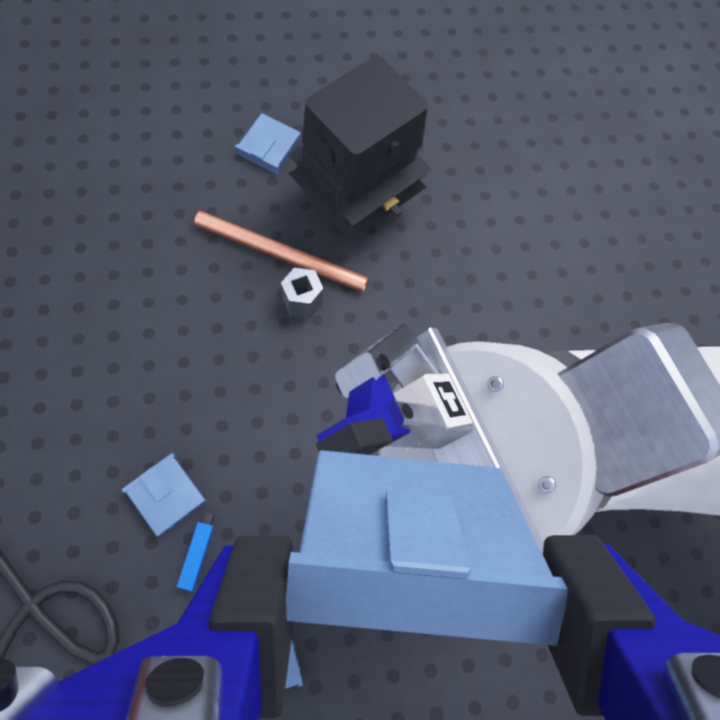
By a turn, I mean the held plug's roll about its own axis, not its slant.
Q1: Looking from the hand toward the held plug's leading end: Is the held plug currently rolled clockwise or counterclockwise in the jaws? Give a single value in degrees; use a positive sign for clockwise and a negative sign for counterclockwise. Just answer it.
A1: +5
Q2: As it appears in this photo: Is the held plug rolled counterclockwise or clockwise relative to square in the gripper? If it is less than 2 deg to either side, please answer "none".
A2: Clockwise
